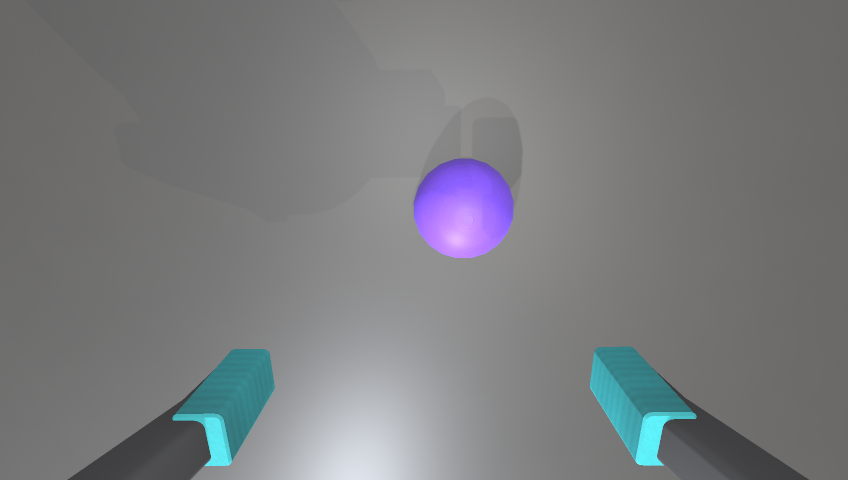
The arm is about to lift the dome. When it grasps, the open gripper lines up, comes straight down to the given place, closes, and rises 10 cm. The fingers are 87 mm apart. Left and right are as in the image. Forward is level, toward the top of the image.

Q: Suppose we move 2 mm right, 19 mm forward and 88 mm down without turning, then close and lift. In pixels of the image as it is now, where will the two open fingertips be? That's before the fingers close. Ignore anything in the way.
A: [344, 223] and [524, 221]

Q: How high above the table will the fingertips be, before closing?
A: 11 mm

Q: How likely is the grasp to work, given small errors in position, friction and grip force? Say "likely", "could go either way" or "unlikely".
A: could go either way

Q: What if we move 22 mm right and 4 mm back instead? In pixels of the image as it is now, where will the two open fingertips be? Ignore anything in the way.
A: [353, 381] and [670, 379]

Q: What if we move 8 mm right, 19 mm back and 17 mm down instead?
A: [324, 388] and [586, 387]

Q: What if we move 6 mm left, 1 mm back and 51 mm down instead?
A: [307, 295] and [523, 293]
